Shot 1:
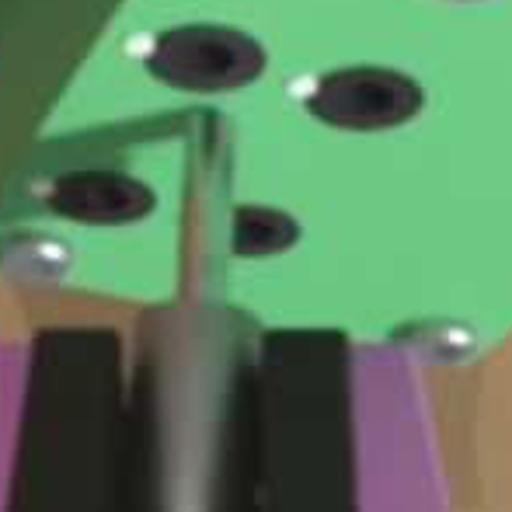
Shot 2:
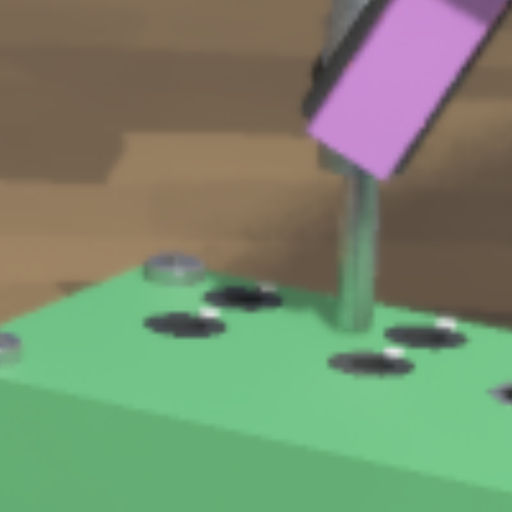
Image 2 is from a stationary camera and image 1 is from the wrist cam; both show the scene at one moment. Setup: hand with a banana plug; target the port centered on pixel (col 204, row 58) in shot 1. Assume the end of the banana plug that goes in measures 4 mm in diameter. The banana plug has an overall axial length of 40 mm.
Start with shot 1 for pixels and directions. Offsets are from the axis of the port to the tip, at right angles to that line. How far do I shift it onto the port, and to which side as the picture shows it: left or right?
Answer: 0.7 mm to the left

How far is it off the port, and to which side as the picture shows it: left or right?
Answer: 0.7 mm to the right

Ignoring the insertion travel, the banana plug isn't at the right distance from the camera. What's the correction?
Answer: Bring it closer to the camera.

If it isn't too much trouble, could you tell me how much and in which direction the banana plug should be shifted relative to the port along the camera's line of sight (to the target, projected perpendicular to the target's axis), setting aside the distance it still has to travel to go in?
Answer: 7.8 mm toward the camera

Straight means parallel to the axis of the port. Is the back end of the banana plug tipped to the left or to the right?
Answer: left

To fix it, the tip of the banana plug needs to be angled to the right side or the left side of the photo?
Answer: It needs to be angled to the left side.

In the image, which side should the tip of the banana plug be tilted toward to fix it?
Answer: Left
